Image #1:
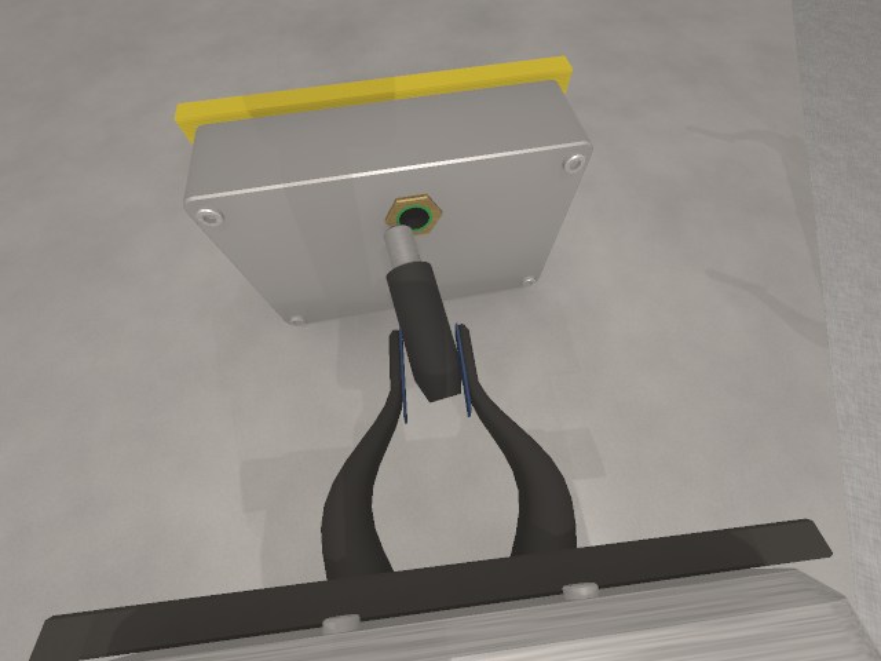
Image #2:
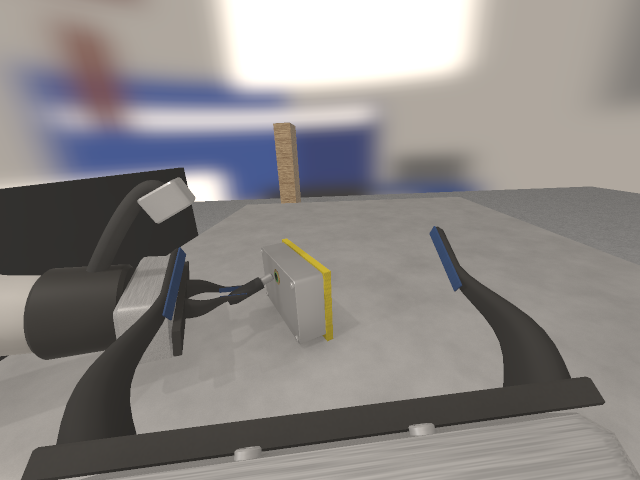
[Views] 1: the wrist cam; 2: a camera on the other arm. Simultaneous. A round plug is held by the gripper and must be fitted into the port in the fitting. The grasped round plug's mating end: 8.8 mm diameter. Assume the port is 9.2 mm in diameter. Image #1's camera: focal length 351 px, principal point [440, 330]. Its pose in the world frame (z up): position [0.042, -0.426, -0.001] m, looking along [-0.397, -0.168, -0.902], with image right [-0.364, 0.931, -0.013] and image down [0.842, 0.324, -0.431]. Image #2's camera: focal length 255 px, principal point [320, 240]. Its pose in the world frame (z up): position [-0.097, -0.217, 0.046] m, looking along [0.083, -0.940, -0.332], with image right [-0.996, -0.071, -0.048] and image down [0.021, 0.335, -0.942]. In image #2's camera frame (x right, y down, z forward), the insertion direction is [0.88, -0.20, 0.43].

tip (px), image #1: [396, 229]
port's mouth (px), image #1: [414, 218]
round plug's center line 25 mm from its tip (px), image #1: [419, 307]
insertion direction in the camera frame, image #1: [-0.19, -0.89, 0.43]
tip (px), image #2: [272, 275]
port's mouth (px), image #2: [276, 276]
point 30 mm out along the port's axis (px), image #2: [248, 284]
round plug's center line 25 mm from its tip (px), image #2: [251, 287]
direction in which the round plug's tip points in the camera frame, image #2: [0.79, -0.44, 0.42]
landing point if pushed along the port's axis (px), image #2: [274, 275]
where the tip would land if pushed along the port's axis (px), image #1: [395, 223]
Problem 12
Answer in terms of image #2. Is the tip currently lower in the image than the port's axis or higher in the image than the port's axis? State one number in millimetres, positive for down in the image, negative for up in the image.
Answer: -2.2
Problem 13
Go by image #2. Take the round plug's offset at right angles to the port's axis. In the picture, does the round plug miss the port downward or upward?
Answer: It misses upward in the picture.
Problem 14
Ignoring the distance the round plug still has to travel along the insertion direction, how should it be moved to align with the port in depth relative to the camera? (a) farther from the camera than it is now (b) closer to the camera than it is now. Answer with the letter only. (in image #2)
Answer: b
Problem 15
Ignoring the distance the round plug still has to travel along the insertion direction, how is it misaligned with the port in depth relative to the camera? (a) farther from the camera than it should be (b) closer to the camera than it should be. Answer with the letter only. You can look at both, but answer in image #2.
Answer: a
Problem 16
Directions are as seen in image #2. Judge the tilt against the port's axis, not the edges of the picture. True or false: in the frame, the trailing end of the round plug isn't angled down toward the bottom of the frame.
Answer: False
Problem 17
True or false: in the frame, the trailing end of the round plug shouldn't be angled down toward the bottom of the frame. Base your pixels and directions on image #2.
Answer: True
